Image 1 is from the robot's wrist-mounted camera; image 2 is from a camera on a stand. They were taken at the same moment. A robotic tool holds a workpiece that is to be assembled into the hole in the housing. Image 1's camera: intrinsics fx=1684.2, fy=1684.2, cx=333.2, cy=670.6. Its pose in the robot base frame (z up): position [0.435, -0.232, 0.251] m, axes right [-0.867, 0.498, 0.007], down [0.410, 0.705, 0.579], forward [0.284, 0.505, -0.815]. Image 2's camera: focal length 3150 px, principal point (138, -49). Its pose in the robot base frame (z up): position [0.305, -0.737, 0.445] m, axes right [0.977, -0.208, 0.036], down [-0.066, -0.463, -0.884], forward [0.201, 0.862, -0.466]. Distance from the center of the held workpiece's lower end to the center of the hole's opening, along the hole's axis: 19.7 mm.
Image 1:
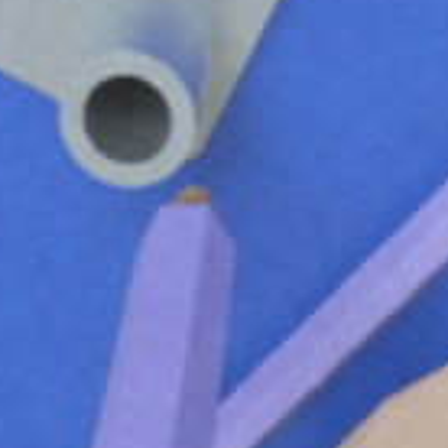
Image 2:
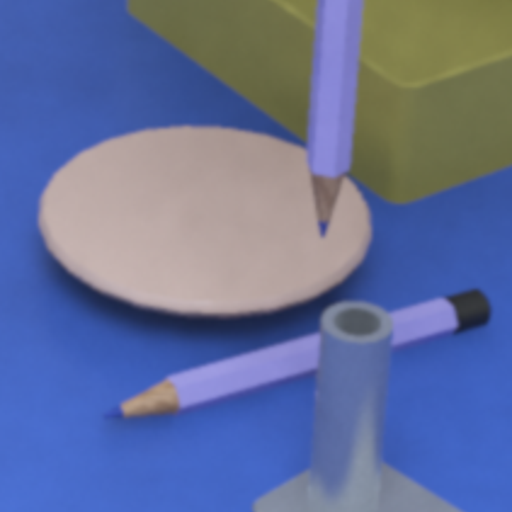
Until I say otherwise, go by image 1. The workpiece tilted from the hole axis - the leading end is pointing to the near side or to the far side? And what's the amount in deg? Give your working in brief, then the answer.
If it were straight, the workpiece would be seen about 20° from end-on
It's seen about 20° from end-on
Its rear end leans 20 - 20 = 0°
Final answer: 0°
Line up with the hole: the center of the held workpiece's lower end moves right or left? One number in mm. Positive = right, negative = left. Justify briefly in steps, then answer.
Leading end at (198, 184), hole at (127, 120)
Gap along the axis ≈ 19.7 mm
Pushed straight in, it lands at (208, 126)
Its miss has a component of 80.1 px right
Scale that way ≈ 8.69 px/mm
Offset = 80.1 / 8.69 = 9.2 mm
Final answer: -9.2
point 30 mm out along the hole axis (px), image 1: (99, 211)
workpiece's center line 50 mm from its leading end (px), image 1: (162, 390)
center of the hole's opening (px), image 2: (357, 322)
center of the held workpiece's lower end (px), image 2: (322, 236)
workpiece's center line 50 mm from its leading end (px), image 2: (337, 35)
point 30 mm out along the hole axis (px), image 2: (367, 206)
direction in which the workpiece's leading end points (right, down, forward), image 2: [-0.04, 0.88, 0.47]
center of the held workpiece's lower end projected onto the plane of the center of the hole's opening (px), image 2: (316, 311)
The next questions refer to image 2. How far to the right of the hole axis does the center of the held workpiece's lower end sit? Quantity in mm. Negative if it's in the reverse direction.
-9.0
